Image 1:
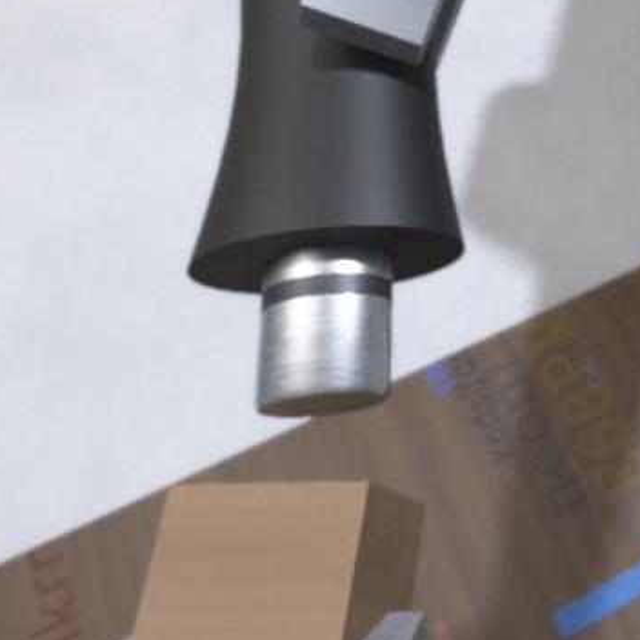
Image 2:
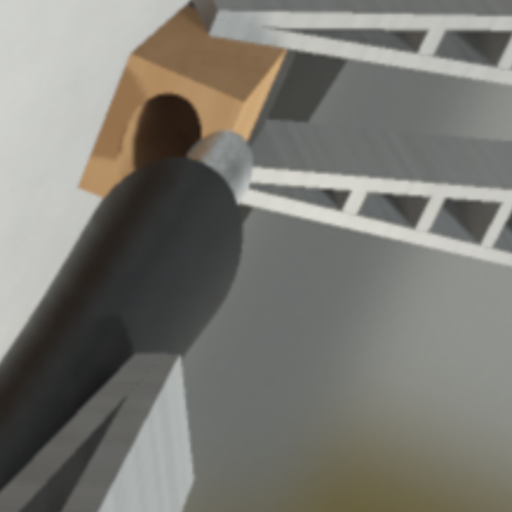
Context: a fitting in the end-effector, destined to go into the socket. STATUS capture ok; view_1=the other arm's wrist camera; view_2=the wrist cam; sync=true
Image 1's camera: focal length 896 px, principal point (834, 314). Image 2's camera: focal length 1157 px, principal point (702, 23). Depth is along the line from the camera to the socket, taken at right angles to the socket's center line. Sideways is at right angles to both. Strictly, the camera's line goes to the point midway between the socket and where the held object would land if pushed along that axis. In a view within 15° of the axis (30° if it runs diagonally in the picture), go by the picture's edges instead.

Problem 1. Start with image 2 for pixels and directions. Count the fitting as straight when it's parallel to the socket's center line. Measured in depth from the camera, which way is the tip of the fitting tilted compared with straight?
Toward the camera
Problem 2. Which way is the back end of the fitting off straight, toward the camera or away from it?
Away from the camera, by 8°.
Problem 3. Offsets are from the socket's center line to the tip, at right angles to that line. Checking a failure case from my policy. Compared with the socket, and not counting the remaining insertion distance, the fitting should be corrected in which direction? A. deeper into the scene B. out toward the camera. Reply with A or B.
A
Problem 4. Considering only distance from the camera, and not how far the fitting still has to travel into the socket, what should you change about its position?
Move it farther from the camera
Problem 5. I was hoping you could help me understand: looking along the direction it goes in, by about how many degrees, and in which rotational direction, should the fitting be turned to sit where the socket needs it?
2° counterclockwise
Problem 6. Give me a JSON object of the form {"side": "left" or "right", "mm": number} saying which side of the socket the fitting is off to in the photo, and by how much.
{"side": "right", "mm": 5.6}
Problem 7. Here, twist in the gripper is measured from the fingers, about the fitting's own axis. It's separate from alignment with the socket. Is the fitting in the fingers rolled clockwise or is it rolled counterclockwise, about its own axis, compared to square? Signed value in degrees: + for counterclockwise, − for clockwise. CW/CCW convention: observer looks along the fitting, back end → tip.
-29
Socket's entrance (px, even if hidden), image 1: (306, 495)
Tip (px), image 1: (322, 405)
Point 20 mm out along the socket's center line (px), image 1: (348, 280)
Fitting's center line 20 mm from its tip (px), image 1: (332, 190)
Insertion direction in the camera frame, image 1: [0.02, 0.93, -0.36]
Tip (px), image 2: (217, 172)
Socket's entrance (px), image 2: (160, 145)
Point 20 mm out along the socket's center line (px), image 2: (61, 257)
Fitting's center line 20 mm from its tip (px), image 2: (116, 324)
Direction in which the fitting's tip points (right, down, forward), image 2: [0.01, -0.46, 0.89]
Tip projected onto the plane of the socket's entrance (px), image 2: (239, 143)
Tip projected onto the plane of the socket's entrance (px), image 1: (308, 479)
